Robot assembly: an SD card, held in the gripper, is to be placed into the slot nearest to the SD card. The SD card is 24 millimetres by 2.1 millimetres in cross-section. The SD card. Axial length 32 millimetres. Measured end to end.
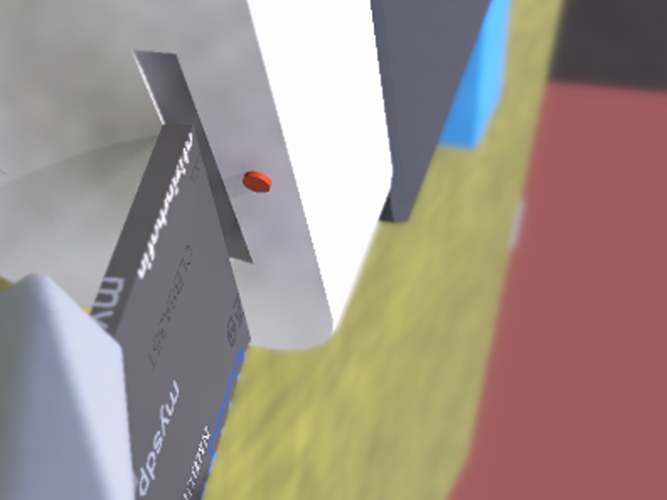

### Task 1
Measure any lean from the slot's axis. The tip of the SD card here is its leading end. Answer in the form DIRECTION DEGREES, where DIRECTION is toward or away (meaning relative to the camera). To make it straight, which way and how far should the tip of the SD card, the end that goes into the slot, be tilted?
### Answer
toward 12

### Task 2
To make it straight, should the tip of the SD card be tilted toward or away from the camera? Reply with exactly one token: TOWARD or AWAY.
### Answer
TOWARD

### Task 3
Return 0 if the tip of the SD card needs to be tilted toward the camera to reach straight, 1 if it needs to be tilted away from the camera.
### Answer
0

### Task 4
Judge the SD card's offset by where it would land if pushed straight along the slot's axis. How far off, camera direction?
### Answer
5 mm too far from the camera.

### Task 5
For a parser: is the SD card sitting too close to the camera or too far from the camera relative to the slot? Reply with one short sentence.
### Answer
It is too far from the camera.

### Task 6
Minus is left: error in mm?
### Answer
3 mm

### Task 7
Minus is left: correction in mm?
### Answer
-3 mm

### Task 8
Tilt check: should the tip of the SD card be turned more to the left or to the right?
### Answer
right
